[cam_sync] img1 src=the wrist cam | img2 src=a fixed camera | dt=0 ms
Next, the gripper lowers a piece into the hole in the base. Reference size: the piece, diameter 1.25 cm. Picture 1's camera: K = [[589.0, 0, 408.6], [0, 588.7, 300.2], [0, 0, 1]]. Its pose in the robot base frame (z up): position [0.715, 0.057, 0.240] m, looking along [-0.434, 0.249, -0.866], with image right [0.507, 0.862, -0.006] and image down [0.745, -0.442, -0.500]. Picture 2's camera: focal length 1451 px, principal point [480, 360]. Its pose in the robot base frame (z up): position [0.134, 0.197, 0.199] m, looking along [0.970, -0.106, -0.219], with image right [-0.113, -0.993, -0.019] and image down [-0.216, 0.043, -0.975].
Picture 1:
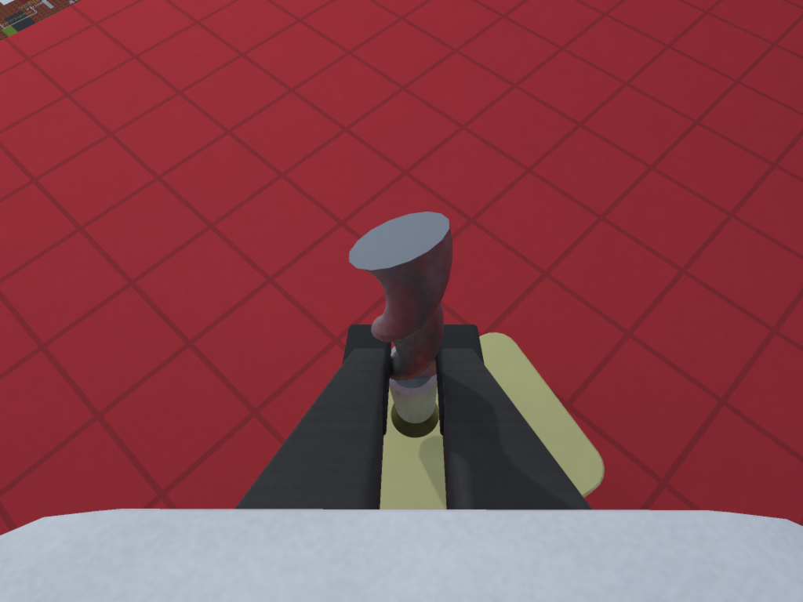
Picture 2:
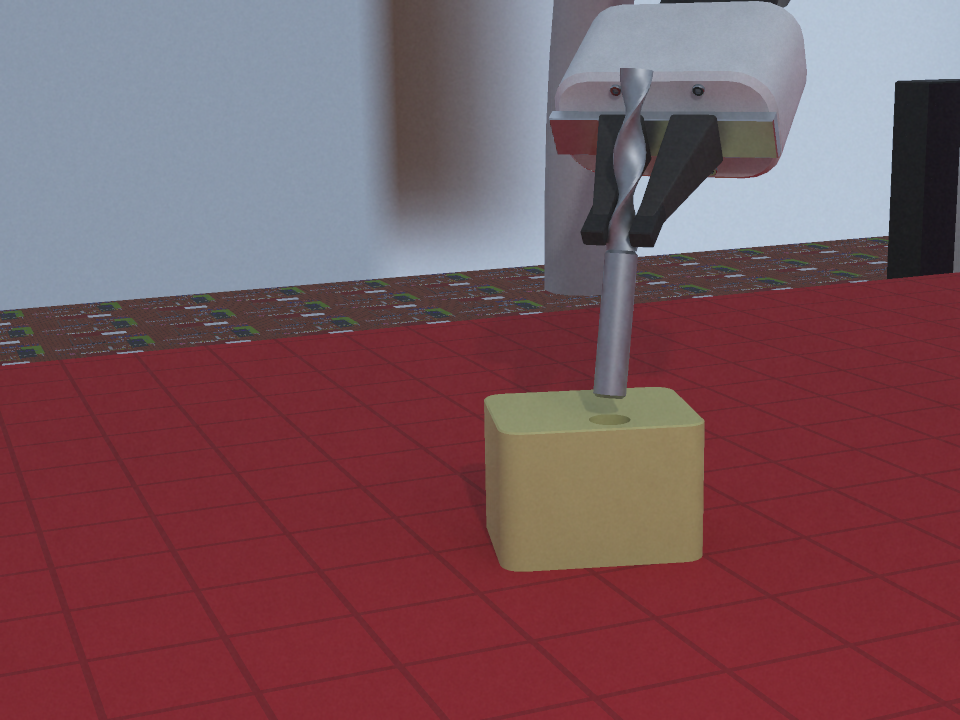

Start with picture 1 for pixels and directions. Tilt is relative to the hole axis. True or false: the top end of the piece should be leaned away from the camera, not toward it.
True

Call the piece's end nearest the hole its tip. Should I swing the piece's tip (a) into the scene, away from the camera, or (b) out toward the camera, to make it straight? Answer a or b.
b

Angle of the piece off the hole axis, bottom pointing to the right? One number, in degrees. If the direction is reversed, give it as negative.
0.9

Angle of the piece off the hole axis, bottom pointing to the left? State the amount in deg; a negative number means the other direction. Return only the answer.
-0.9
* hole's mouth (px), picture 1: [415, 414]
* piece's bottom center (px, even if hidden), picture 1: [415, 403]
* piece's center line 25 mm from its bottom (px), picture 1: [413, 389]
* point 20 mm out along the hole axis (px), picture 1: [415, 391]
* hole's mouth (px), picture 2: [609, 419]
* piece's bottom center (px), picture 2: [609, 397]
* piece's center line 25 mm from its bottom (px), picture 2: [614, 331]
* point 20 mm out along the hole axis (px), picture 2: [609, 368]
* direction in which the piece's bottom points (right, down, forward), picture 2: [-0.08, 1.00, 0.04]
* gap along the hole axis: 9 mm
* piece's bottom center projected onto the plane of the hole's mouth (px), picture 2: [609, 419]
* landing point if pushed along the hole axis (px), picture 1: [415, 413]

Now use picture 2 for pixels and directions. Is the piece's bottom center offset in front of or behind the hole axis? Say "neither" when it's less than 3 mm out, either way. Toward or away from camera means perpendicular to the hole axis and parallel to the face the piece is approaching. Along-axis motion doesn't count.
neither
